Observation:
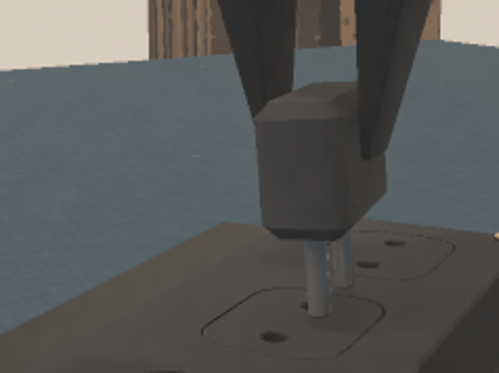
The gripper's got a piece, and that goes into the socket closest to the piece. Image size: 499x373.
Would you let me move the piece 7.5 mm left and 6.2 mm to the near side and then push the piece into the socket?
No. Tilt the piece's rear end 4° right, pivoting on its lower end. Twist it 7° clockwise, as seen from its rear end. Then make that move, and push it straight in.
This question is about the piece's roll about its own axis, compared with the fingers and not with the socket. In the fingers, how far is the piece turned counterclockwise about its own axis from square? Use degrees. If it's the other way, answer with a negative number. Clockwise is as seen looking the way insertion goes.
7
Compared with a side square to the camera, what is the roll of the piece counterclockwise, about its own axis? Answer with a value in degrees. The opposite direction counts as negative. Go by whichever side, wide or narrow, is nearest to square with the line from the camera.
-17
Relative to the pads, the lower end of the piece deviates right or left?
Right
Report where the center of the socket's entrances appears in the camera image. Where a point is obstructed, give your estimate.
(295,320)
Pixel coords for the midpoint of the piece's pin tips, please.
(333,299)
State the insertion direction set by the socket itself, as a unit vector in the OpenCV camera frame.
[0.02, 0.98, 0.19]
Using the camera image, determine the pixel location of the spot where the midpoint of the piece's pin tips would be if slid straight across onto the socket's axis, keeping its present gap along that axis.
(295,309)
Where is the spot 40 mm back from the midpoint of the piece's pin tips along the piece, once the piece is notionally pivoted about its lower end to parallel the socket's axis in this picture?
(334,104)
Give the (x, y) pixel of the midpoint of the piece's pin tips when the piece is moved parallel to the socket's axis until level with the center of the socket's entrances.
(333,310)
